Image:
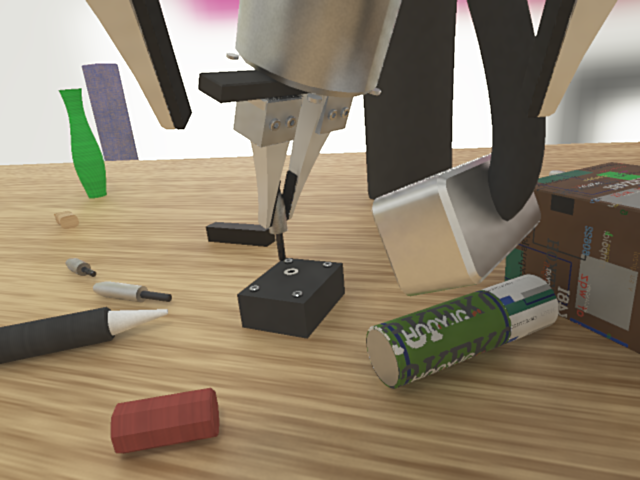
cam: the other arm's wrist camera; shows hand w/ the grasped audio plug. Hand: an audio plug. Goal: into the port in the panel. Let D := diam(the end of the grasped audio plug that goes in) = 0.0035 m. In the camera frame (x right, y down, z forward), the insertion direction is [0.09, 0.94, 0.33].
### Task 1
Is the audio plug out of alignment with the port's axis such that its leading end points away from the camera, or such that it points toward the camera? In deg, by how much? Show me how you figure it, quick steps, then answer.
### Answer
Leading end at (282, 260)
20 mm back along its center line: (277, 218)
If it were straight, that would be at (277, 218)
The difference has a component of 0.5 px away from the camera
At about 0.62 px/mm, that's 0.5 / 0.62 = 0.8 mm
Its rear end leans asin(0.8 / 20) = 2° that way, so its leading end points toward the camera
So: Toward, 2°
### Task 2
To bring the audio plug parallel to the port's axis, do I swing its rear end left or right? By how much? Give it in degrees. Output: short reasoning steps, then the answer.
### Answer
Leading end at (282, 260)
20 mm back along its center line: (277, 218)
If it were straight, that would be at (277, 218)
The difference has a component of 0.4 px left
At about 2.23 px/mm, that's 0.4 / 2.23 = 0.2 mm
Its rear end leans asin(0.2 / 20) = 1° that way, so its leading end points right
So: Right, 1°
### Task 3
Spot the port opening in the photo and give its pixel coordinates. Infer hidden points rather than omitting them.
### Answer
(291, 271)
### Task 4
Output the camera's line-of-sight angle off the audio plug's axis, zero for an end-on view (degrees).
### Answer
71°
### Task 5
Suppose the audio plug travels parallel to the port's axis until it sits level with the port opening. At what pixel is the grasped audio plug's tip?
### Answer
(283, 269)
